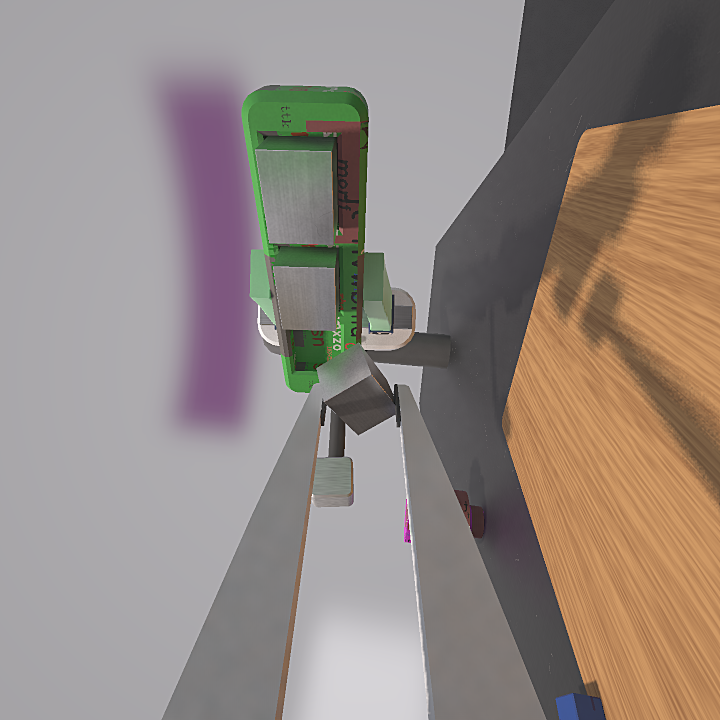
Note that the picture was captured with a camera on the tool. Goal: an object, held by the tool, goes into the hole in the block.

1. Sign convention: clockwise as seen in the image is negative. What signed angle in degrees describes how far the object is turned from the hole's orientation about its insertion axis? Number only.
31
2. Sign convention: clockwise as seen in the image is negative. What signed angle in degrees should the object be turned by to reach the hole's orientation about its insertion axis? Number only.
-31
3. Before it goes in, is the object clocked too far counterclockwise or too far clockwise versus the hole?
counterclockwise
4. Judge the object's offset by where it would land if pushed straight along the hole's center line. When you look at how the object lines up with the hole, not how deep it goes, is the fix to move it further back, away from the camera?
No
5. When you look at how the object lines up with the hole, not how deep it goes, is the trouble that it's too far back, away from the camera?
Yes
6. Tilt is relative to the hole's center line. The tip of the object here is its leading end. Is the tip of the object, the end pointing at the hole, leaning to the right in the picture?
No
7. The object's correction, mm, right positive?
-17 mm
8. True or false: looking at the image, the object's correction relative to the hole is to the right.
False
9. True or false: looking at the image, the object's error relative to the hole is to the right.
True
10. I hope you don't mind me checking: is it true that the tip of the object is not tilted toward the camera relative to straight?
Yes
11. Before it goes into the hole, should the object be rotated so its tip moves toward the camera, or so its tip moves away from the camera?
It should be rotated so its tip moves toward the camera.
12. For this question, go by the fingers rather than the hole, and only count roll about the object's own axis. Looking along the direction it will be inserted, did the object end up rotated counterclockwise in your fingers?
Yes
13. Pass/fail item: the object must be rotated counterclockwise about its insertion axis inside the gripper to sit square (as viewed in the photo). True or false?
False
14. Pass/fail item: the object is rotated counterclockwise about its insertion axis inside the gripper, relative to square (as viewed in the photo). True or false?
True
